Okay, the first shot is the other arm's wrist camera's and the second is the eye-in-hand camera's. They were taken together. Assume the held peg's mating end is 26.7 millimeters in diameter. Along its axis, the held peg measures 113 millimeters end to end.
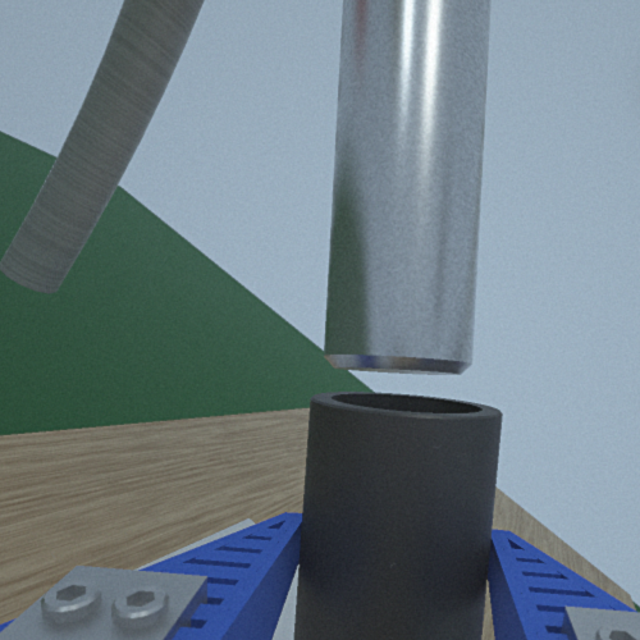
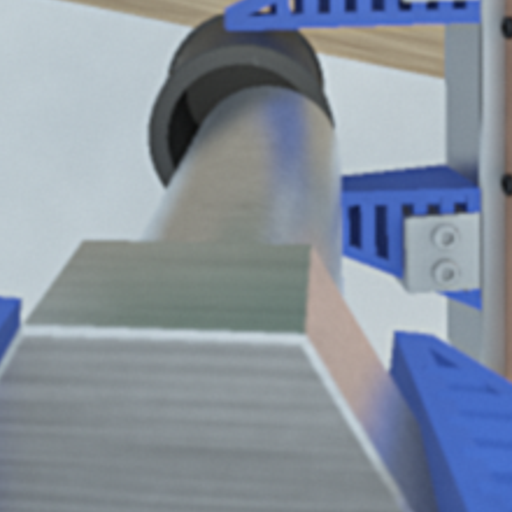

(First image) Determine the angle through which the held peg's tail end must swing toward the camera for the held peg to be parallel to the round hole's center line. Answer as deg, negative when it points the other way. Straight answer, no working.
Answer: +4.5
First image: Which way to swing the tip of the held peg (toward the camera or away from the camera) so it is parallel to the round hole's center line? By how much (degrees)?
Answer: Away, 4.5°
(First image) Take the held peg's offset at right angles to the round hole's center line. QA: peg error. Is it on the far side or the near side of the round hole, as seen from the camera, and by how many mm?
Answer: Near side, 5.0 mm
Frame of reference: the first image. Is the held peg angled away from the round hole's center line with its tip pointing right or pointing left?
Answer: Right
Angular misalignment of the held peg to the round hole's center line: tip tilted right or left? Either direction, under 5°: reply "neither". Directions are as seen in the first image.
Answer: neither
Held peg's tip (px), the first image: [397, 371]
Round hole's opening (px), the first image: [407, 402]
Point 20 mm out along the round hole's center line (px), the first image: [415, 297]
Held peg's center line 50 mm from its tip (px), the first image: [412, 96]
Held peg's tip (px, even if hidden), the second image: [268, 154]
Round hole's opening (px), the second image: [241, 137]
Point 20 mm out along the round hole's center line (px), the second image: [239, 163]
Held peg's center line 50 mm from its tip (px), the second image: [243, 251]
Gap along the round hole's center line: 6.0 mm
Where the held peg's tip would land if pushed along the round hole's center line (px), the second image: [268, 147]
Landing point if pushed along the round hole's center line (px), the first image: [395, 404]
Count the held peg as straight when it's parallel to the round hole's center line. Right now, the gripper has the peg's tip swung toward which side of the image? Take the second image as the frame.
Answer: Right
